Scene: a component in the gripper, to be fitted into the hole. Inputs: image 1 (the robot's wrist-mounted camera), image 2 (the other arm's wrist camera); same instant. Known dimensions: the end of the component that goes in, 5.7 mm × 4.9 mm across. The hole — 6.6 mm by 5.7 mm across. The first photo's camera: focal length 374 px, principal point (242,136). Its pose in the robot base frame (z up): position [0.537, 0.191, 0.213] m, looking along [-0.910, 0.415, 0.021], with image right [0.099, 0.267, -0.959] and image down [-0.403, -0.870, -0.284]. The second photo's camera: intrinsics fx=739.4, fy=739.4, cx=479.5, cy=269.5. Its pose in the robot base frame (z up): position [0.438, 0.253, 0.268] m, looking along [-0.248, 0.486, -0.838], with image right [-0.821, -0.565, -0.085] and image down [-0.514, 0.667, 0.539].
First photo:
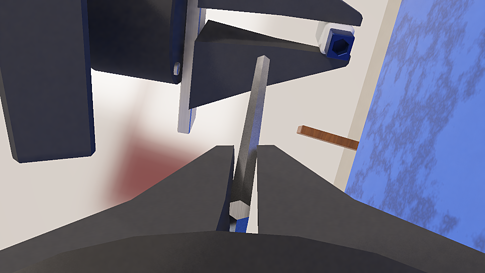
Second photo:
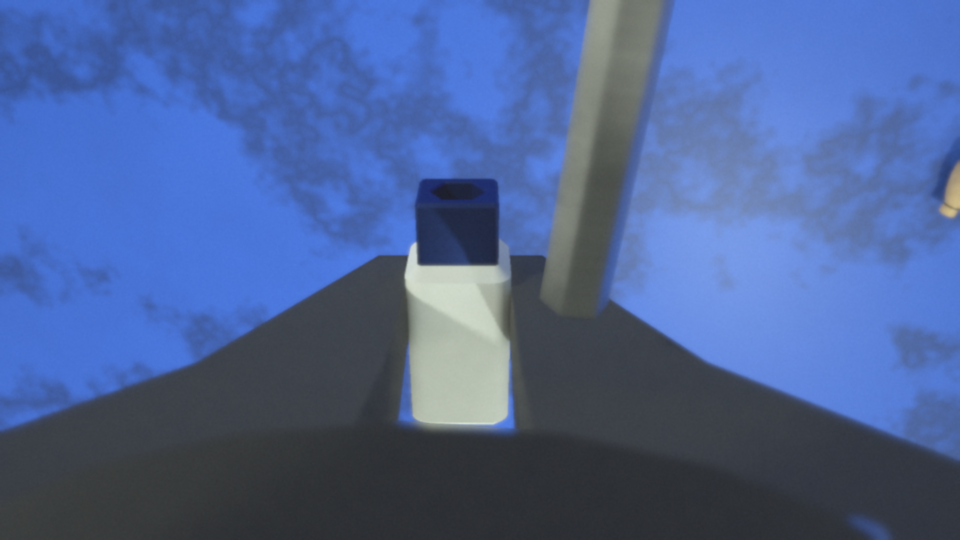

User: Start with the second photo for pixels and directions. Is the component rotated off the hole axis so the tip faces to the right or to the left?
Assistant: left

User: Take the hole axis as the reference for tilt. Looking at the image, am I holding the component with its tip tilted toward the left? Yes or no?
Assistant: Yes

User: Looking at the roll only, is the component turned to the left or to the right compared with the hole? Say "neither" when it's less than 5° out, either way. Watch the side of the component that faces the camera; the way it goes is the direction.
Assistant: neither

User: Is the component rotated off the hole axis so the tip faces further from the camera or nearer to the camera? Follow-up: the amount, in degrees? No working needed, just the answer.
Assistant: further, 1°

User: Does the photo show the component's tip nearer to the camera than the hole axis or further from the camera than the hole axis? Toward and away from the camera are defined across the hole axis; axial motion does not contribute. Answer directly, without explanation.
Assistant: nearer
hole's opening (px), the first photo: (340,47)
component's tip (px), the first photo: (263,61)
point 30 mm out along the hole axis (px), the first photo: (355,75)
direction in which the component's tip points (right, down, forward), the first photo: [0.12, -0.59, 0.80]
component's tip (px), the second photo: (573,304)
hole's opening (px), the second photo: (457,190)
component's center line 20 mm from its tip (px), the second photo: (620,64)
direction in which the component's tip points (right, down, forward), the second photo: [-0.10, 0.87, 0.48]
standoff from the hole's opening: 0.9 mm
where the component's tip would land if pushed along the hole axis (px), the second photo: (572,313)
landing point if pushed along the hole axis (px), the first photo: (263,60)
